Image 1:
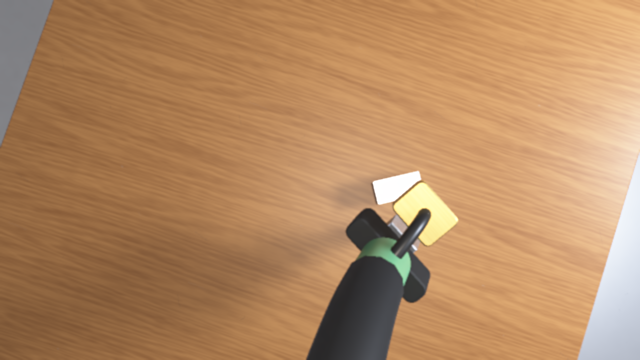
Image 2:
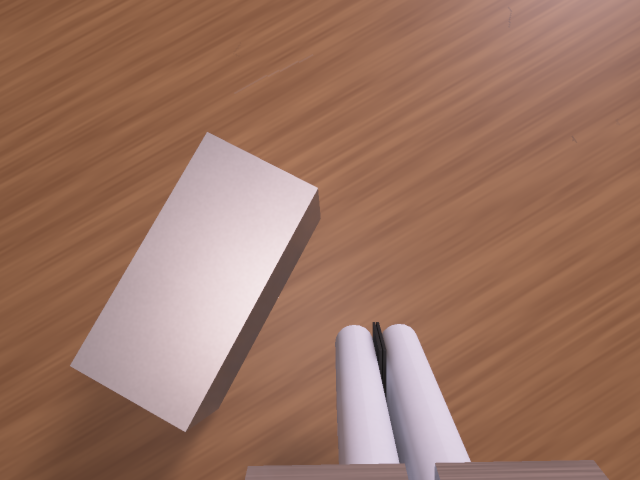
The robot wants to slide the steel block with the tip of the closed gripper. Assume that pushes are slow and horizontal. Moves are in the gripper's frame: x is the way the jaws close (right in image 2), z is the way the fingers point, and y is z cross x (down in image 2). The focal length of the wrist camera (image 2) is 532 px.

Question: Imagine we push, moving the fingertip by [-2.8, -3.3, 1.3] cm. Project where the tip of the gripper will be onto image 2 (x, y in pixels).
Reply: [253, 221]

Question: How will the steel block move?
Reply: It slides, and turns counterclockwise by about 30° (seen from above).
